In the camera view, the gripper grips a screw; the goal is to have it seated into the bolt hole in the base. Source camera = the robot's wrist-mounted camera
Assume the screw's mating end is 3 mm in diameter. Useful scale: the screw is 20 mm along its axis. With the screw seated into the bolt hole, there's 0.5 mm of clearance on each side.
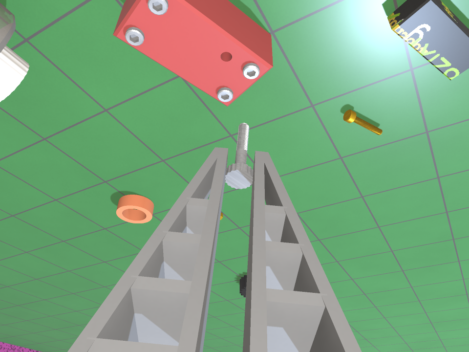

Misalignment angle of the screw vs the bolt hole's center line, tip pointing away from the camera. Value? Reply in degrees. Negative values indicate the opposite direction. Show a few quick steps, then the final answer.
If it were straight, the screw would be seen about 47° from end-on
It's seen about 41° from end-on
Its back end leans 47 - 41 = 6° towards the camera, so its tip points away from the camera
Answer: 6

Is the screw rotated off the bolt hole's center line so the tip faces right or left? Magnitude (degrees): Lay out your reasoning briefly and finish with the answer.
Tip at (243, 126)
20 mm back along its center line: (238, 179)
If it were straight, that would be at (243, 184)
The difference has a component of 4.6 px left
At about 4.01 px/mm, that's 4.6 / 4.01 = 1.1 mm
Its back end leans asin(1.1 / 20) = 3° that way, so its tip points right
Answer: Right, 3°

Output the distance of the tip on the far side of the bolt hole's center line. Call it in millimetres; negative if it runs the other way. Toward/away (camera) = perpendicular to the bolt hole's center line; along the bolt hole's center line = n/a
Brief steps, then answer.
Tip at (243, 126), bolt hole at (226, 56)
Gap along the axis ≈ 36.0 mm
Pushed straight in, it lands at (244, 48)
Its miss has a component of 9.3 px towards the camera
Scale that way ≈ 2.48 px/mm
Offset = 9.3 / 2.48 = 3.8 mm
Answer: -3.8

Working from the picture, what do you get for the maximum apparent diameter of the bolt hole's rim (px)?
12 px

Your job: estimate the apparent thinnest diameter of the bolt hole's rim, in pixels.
10 px

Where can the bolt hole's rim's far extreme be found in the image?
(226, 61)

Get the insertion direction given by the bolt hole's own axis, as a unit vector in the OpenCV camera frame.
[0.02, -0.81, 0.59]

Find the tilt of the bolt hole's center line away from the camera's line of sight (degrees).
37°

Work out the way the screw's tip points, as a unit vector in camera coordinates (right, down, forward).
[0.07, -0.74, 0.67]

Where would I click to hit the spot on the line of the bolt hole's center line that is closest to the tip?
(221, 134)
